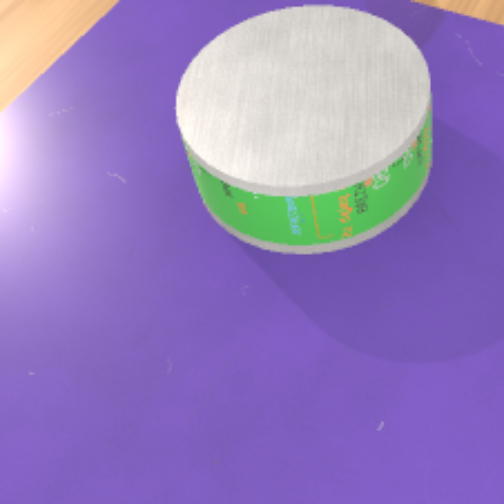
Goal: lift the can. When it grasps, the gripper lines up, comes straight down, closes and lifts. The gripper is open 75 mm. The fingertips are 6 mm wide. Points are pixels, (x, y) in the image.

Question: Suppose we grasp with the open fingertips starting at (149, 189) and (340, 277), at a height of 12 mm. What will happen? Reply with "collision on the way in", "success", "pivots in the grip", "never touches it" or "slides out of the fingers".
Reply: slides out of the fingers
